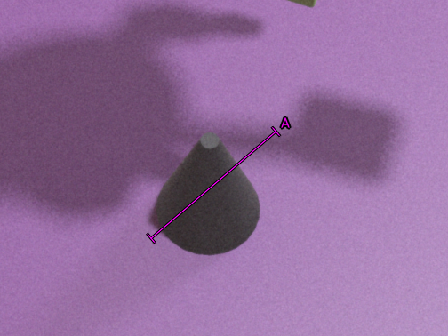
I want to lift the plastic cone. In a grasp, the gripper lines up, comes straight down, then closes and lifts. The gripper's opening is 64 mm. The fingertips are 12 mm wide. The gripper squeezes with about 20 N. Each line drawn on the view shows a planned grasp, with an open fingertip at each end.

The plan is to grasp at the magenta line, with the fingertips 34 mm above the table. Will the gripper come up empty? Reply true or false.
false
